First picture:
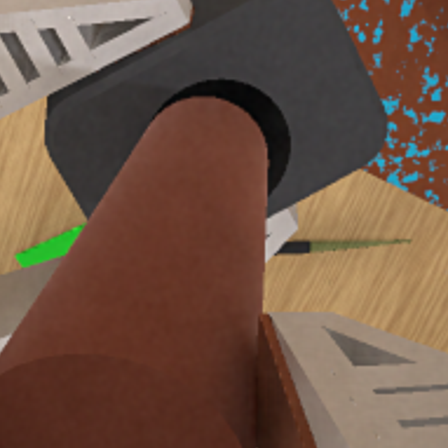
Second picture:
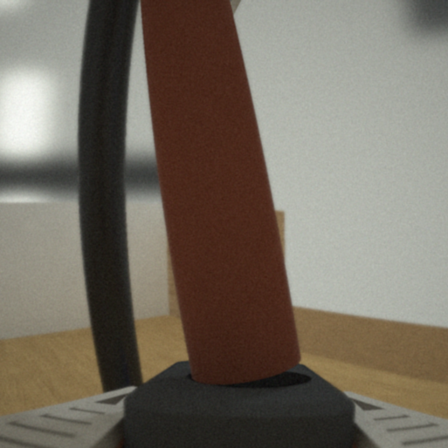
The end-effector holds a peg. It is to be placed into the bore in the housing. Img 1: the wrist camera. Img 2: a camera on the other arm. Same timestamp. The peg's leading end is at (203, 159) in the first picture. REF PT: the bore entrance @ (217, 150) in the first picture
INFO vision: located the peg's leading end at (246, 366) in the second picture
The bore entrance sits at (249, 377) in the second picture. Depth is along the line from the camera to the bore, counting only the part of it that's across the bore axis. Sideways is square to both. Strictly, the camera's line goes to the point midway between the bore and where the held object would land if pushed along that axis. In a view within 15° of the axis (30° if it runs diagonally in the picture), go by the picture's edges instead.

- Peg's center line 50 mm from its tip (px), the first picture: (173, 255)
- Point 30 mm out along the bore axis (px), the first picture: (246, 222)
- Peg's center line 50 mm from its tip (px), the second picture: (203, 118)
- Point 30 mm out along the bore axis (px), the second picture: (252, 229)
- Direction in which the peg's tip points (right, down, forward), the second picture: [0.17, 0.98, -0.07]
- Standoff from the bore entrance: 0.2 cm
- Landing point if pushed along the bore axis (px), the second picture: (246, 379)
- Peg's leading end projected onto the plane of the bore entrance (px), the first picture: (201, 154)

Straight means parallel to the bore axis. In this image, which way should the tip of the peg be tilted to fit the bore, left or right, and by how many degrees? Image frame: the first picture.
Left, 8 degrees

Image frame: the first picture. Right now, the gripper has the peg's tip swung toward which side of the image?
Right

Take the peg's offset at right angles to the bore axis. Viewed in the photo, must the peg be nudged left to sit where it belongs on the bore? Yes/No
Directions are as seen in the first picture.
No

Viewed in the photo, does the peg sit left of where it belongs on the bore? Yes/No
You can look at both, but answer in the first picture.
Yes

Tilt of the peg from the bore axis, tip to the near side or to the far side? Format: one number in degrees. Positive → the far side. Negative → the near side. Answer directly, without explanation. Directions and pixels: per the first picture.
10
